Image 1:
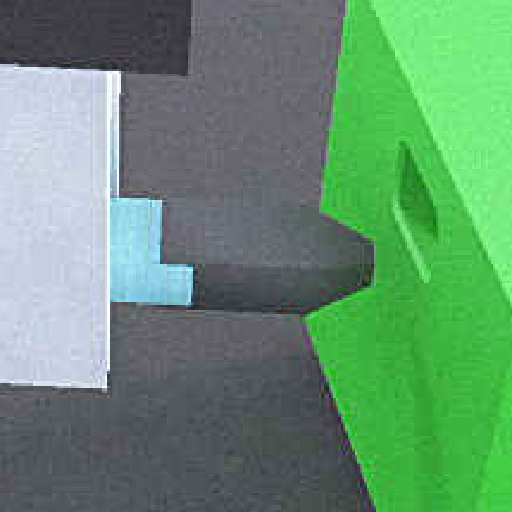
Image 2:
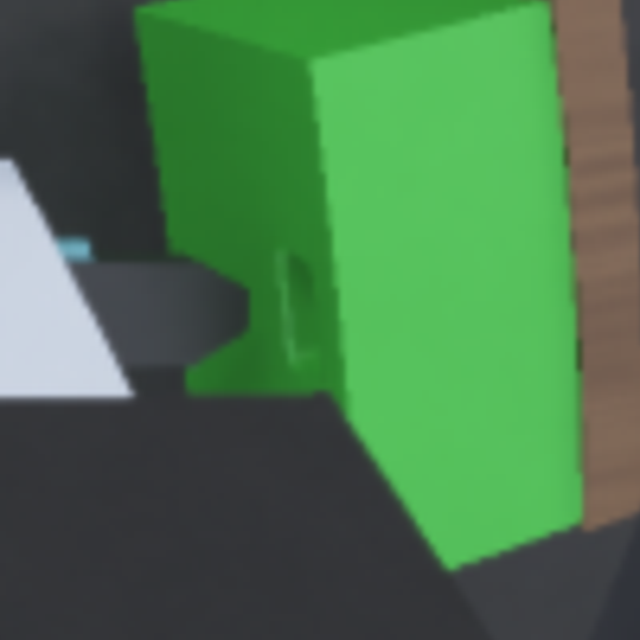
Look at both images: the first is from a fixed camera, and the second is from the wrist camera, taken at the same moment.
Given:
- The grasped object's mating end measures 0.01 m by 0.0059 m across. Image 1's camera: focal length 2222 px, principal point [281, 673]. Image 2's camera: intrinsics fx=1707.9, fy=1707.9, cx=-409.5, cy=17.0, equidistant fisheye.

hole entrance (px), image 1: [414, 211]
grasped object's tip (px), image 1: [372, 263]
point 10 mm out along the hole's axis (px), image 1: [307, 221]
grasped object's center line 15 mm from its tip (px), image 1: [209, 254]
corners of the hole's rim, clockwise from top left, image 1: [402, 140], [438, 220], [426, 283], [392, 203]
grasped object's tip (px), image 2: [244, 309]
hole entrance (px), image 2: [299, 316]
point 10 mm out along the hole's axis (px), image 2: [201, 343]
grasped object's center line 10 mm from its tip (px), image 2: [147, 310]
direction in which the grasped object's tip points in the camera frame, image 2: [1.00, 0.04, 0.01]
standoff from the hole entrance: 3 mm
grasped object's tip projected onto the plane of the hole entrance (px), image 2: [275, 301]
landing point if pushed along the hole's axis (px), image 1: [406, 259]
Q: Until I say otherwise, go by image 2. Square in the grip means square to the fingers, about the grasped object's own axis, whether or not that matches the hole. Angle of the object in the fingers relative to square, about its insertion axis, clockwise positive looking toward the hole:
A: -19.8°
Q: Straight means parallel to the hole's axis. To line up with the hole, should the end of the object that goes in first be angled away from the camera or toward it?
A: toward
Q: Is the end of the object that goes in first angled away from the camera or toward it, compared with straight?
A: away
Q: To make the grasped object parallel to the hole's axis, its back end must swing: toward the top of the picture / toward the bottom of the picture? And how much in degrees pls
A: 13.5° down
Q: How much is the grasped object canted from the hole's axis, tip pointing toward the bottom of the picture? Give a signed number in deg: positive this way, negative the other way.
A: +13.5
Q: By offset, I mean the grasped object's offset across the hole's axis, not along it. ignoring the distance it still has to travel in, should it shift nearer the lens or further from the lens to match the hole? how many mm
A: nearer the lens, 5 mm
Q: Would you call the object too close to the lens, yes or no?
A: No
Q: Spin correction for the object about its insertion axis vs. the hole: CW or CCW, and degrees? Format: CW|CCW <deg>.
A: CW 5.4
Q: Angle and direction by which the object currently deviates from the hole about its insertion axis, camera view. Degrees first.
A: 5.4° counterclockwise
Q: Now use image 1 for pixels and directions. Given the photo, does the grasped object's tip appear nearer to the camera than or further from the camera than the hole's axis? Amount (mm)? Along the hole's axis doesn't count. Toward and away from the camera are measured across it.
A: 4 mm further
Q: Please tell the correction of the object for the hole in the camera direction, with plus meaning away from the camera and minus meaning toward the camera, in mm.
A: -4 mm
